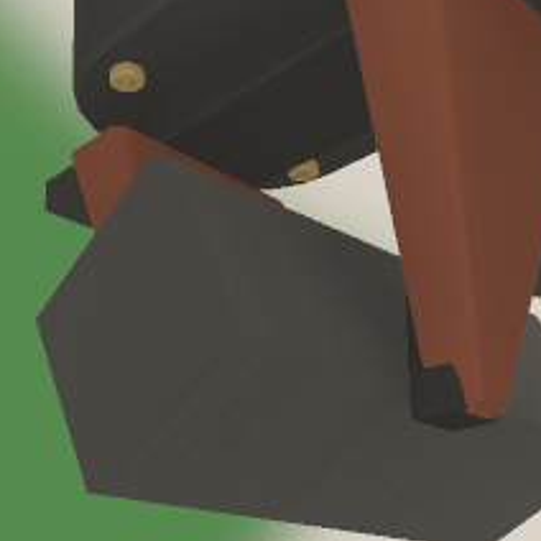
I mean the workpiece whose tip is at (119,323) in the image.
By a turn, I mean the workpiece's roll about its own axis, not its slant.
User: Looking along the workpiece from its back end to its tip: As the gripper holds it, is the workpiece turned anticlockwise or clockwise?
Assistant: Clockwise
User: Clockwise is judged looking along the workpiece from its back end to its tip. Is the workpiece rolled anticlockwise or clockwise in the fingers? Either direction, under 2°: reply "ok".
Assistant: Clockwise
